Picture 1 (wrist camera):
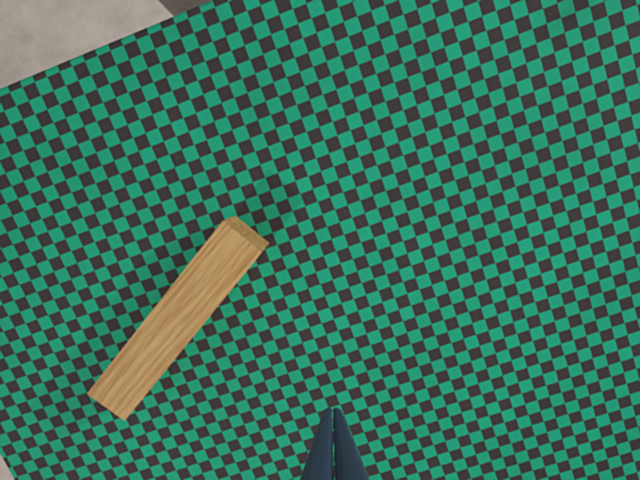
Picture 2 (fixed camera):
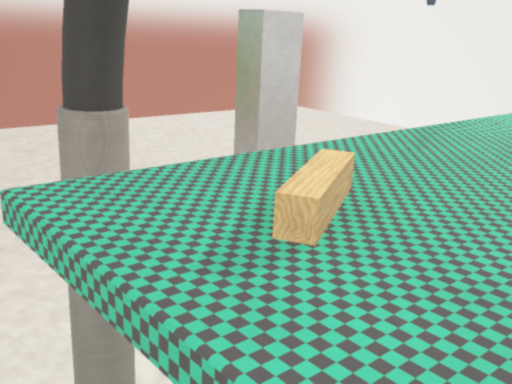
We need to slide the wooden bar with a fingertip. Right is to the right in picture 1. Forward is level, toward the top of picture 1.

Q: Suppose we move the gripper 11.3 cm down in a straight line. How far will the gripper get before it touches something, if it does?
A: All the way
